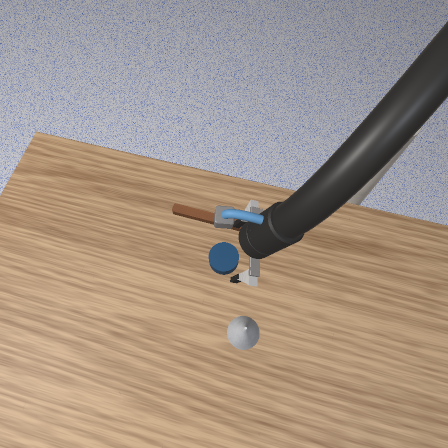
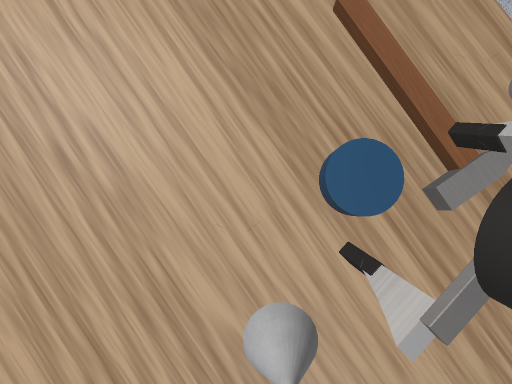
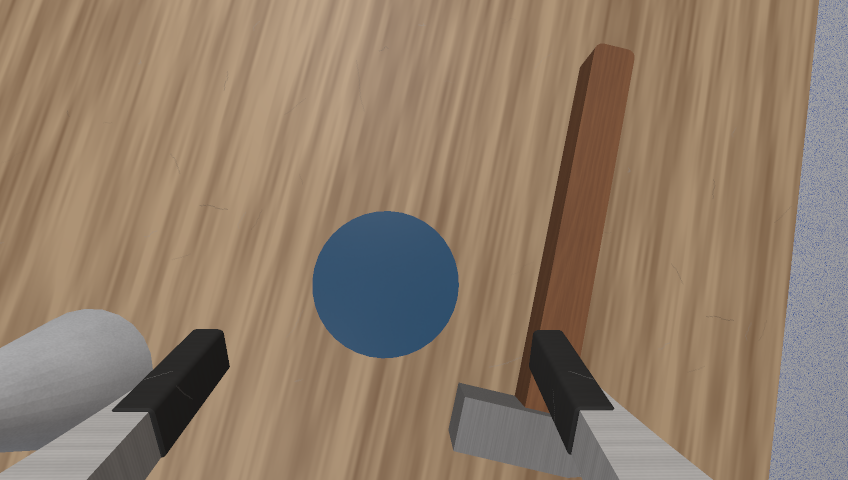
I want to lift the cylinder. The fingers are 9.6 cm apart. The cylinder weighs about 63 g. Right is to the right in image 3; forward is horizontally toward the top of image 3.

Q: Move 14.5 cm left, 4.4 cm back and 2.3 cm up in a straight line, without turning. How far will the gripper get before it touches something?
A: About 7.9 cm
